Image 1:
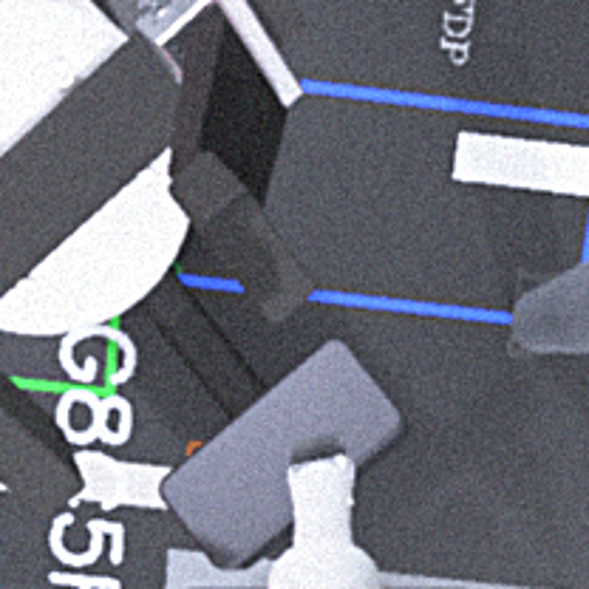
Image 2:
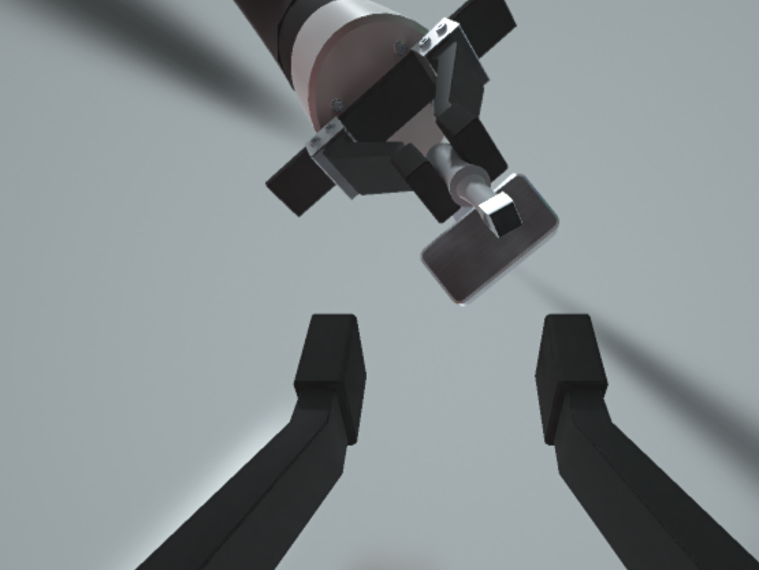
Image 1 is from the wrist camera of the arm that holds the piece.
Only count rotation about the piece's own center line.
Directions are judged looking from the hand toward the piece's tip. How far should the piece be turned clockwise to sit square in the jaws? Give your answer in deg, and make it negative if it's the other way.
11
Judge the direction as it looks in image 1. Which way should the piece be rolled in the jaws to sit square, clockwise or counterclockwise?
Clockwise
